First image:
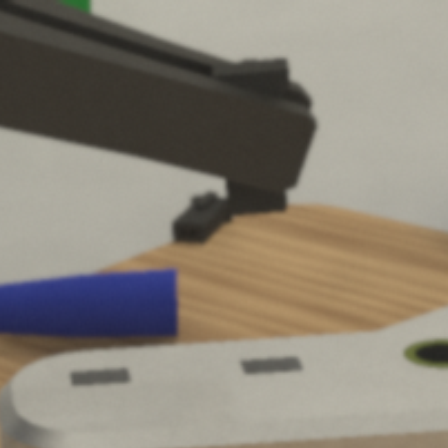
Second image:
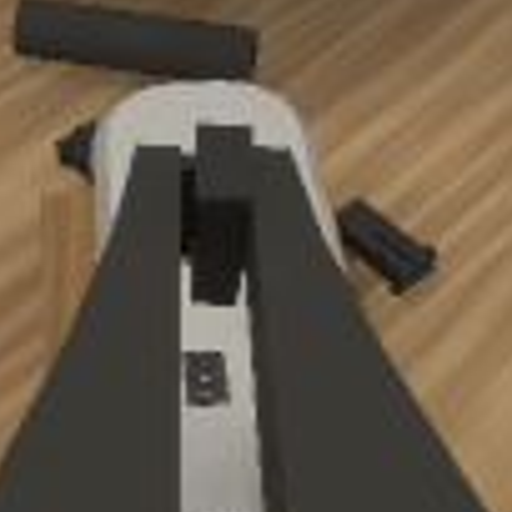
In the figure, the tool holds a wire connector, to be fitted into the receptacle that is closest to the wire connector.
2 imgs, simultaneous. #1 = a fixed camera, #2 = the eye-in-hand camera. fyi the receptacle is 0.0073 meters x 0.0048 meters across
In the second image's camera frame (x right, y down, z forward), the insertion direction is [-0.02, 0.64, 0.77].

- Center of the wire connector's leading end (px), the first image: [256, 209]
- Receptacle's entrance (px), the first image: [271, 365]
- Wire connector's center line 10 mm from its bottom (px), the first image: [253, 125]
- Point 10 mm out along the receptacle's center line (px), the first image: [272, 287]
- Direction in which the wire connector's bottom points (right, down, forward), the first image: [0.11, 0.86, 0.51]
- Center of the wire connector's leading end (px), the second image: [214, 277]
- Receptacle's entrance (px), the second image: [205, 377]
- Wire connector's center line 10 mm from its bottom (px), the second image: [220, 210]
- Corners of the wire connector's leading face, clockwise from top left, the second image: [191, 248], [236, 249], [238, 307], [190, 306]
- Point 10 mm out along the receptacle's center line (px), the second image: [209, 322]
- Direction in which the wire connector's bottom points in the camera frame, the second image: [-0.03, 0.60, 0.80]
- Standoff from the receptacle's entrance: 19.7 mm
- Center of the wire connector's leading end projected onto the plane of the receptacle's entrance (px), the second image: [206, 392]
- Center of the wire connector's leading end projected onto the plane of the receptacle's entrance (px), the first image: [256, 366]

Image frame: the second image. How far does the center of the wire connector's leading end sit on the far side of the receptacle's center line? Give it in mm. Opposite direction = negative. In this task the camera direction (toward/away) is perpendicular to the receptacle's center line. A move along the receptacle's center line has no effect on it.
-1.8

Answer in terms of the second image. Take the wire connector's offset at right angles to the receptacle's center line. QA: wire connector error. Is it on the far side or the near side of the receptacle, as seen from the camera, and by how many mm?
Near side, 1.8 mm
